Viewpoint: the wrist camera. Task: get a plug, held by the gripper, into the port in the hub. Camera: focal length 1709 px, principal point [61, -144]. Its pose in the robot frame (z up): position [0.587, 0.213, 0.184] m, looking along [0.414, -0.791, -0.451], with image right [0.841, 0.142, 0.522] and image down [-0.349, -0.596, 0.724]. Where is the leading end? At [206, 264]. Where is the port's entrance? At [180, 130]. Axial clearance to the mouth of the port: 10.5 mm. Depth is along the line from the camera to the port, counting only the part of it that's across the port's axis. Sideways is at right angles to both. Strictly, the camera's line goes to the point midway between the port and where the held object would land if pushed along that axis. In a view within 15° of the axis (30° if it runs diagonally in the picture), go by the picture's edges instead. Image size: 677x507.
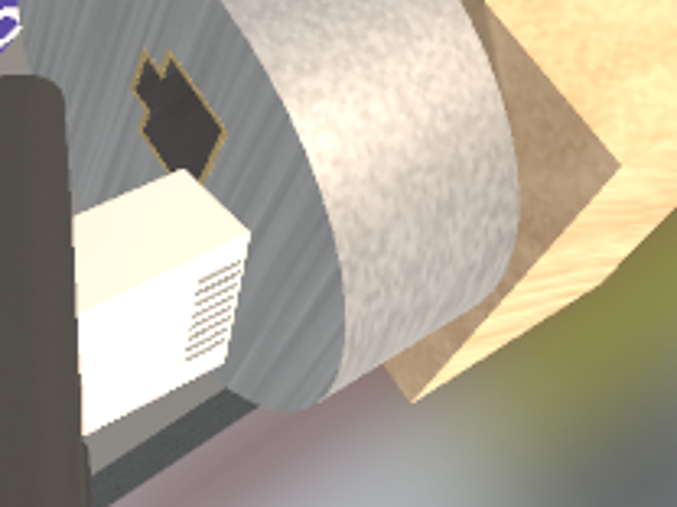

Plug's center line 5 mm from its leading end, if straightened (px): [143, 299]
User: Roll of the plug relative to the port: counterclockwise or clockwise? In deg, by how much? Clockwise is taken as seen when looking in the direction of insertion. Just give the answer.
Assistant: 19° counterclockwise
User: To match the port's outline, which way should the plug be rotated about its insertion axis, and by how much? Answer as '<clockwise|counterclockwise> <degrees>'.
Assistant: clockwise 19
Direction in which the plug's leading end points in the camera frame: [0.81, -0.25, 0.53]
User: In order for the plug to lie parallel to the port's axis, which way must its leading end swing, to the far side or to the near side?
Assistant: Near side
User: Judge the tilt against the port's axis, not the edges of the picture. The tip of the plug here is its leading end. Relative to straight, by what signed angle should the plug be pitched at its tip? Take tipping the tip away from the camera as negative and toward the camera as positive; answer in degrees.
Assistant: +8°
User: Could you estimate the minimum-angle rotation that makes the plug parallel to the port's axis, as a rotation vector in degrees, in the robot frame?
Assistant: [0, 1, 9]
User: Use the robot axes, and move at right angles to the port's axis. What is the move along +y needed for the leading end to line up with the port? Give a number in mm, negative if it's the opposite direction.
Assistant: -13.7
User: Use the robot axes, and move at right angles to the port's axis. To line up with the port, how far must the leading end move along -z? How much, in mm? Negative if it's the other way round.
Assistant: 13.5
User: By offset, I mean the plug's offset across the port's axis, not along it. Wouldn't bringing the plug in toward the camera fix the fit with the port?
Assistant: No
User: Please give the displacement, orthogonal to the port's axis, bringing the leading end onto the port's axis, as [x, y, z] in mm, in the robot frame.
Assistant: [0.0, -13.7, -13.5]
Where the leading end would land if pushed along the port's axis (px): [332, 195]
